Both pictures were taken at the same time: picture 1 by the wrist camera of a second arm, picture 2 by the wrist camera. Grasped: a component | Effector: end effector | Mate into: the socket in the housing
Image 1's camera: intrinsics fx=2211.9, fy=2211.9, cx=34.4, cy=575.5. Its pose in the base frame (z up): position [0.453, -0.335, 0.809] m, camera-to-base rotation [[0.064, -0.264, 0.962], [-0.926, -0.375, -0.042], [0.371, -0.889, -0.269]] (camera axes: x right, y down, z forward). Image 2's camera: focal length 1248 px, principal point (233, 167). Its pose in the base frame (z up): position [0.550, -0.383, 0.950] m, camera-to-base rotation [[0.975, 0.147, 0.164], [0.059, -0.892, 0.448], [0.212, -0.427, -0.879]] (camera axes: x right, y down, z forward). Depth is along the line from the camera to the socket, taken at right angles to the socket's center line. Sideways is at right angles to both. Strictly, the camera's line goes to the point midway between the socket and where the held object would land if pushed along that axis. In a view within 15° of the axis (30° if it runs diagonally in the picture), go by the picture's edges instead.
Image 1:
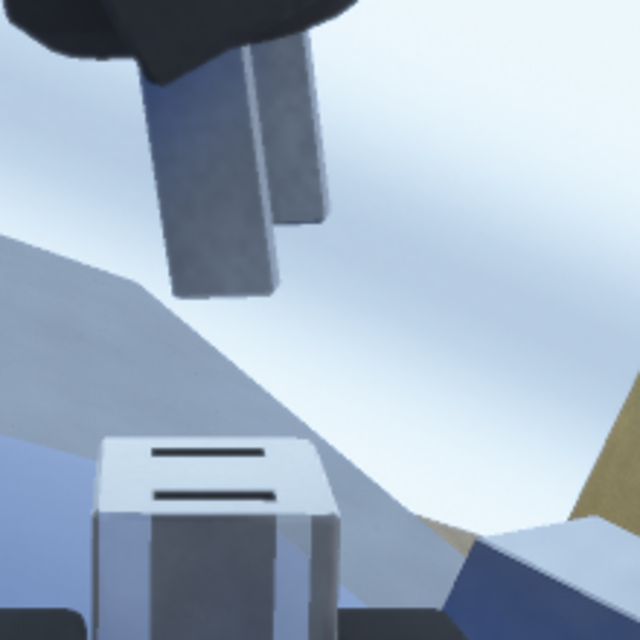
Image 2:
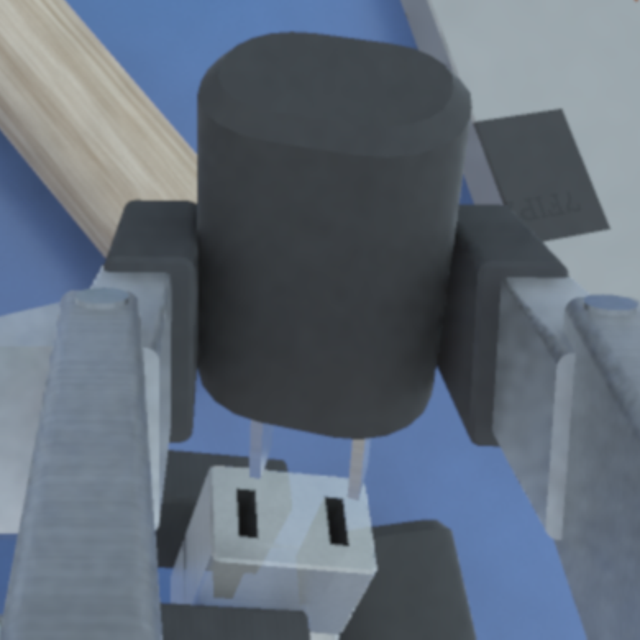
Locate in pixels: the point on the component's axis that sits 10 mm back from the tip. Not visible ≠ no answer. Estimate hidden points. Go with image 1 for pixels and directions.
(234, 101)
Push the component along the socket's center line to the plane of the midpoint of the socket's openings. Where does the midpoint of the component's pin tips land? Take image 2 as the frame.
(282, 531)
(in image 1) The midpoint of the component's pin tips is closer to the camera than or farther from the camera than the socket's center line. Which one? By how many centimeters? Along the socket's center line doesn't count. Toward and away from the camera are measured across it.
Closer, 0.15 cm
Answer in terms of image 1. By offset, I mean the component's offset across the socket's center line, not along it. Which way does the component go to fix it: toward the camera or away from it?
Away from the camera, 1.5 mm.
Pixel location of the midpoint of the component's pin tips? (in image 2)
(308, 472)
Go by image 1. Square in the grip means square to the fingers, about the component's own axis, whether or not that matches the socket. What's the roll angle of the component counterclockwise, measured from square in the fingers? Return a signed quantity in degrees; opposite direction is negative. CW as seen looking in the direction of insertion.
-15
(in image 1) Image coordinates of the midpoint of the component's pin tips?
(255, 258)
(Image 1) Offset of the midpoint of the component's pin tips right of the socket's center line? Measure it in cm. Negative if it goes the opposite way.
0.25
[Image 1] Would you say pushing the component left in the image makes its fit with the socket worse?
No
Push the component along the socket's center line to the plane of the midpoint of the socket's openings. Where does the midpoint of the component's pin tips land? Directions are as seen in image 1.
(249, 478)
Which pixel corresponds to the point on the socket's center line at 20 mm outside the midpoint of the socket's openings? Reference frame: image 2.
(331, 430)
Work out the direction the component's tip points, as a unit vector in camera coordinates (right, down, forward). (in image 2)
[-0.02, 0.84, 0.54]
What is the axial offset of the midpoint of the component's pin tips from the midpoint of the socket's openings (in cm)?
1.40 cm
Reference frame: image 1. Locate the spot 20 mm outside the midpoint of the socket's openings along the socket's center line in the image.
(217, 158)
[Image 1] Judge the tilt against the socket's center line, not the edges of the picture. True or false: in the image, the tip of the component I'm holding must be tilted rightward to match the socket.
False
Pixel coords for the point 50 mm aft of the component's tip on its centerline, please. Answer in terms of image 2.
(331, 141)
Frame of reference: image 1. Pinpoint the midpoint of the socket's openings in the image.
(211, 472)
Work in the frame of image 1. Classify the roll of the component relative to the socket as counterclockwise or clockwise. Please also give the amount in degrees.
Clockwise, 19 degrees
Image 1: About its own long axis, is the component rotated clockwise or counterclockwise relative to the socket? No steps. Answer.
Clockwise
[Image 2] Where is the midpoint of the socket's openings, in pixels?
(292, 517)
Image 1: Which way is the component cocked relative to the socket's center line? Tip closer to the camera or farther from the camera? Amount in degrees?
Farther, 12 degrees
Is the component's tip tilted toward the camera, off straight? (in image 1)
No.
